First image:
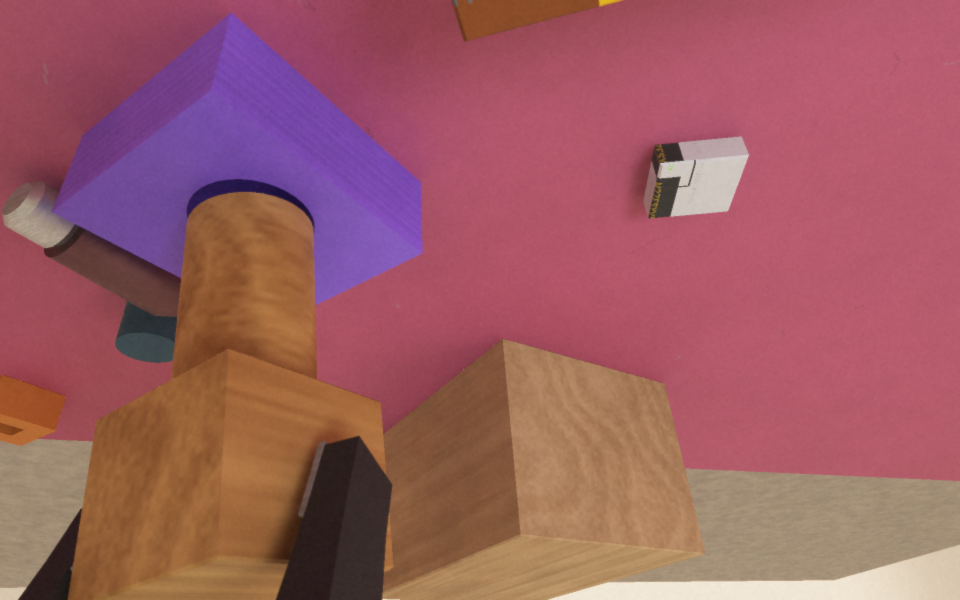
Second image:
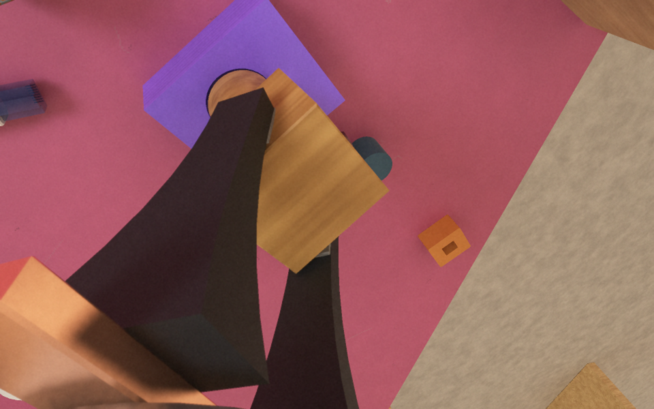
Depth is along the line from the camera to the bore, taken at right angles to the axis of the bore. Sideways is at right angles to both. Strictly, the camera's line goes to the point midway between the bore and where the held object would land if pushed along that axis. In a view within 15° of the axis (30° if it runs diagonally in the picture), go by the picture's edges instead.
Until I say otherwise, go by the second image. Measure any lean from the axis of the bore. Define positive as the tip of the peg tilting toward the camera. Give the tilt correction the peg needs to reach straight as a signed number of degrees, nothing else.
4.3

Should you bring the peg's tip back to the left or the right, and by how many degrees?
The right, 3.9°

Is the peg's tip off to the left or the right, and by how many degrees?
The left, 3.9°

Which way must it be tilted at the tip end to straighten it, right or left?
right
